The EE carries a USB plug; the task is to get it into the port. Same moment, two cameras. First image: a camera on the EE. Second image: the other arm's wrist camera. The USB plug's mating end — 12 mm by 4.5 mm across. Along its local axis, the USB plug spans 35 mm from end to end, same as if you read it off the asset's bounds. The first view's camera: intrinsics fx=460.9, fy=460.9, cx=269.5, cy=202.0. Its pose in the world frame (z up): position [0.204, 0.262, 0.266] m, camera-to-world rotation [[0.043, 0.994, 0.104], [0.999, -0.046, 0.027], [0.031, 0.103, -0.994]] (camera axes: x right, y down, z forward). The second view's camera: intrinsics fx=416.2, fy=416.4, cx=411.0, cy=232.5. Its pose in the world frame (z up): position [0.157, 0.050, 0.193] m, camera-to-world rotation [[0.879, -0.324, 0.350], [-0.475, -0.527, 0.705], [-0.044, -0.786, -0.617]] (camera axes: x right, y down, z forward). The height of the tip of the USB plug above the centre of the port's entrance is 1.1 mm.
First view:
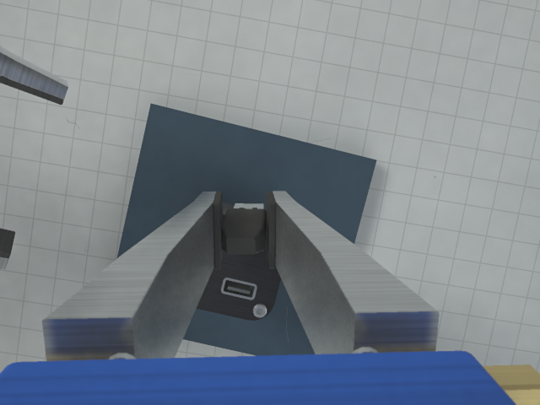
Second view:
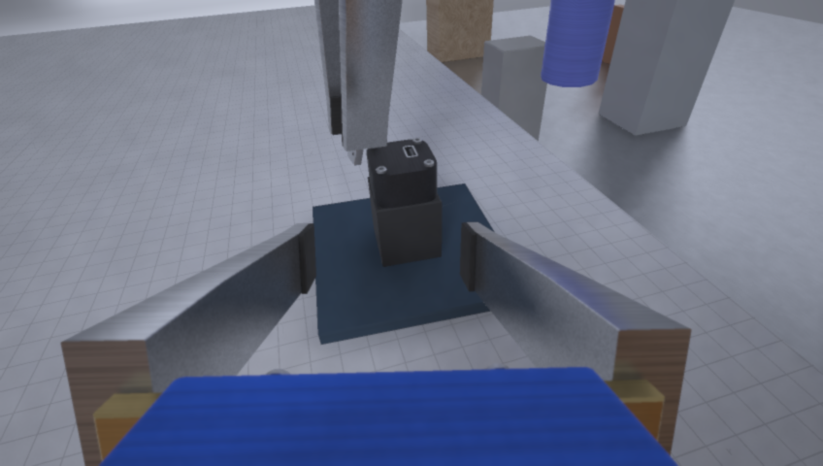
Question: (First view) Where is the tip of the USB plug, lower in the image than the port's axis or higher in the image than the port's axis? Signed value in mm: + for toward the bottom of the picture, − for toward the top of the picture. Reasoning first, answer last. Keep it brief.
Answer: Tip at [249, 208], port at [239, 288]
Gap along the axis ≈ 1.1 mm
Pushed straight in, it lands at [249, 208]
Its miss has a component of 80.5 px toward the top of the picture
Scale that way ≈ 2.36 px/mm
Offset = 80.5 / 2.36 = 34.1 mm
Answer: -34.1
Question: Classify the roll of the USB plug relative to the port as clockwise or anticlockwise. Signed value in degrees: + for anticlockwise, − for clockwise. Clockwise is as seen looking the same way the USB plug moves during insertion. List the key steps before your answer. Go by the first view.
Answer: Across its tip, its midline runs from [234, 208] to [264, 208]
Matched to the port, that would run from [235, 205] to [263, 211]
So it's rolled about 14° anticlockwise
Answer: +14
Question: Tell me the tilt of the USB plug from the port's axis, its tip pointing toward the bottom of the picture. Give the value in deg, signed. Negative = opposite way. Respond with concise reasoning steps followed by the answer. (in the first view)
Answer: Tip at [249, 208]
30 mm back along its center line: [242, 239]
If it were straight, that would be at [248, 218]
The difference has a component of 21.7 px toward the bottom of the picture
At about 2.84 px/mm, that's 21.7 / 2.84 = 7.6 mm
Its tail end leans asin(7.6 / 30) = 15° that way, so its tip points toward the top of the picture
Answer: -15
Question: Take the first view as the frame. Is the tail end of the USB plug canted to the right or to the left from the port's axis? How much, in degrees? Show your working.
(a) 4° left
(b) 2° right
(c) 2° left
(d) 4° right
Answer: Tip at [249, 208]
30 mm back along its center line: [242, 239]
If it were straight, that would be at [248, 218]
The difference has a component of 6.2 px to the left
At about 2.88 px/mm, that's 6.2 / 2.88 = 2.2 mm
Its tail end leans asin(2.2 / 30) = 4° that way, so its tip points to the right
Answer: a
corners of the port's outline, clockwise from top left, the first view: [225, 279], [255, 286], [252, 297], [223, 291]
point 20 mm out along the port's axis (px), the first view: [237, 304]
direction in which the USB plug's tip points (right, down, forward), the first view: [0.04, -0.35, 0.94]
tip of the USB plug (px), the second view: [353, 160]
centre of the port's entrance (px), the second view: [410, 151]
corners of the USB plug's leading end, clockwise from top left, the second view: [346, 155], [354, 155], [361, 165], [353, 165]
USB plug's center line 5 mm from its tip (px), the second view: [355, 152]
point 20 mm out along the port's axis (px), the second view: [408, 119]
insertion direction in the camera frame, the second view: [0.04, 0.79, 0.62]
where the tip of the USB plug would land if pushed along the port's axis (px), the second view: [354, 162]
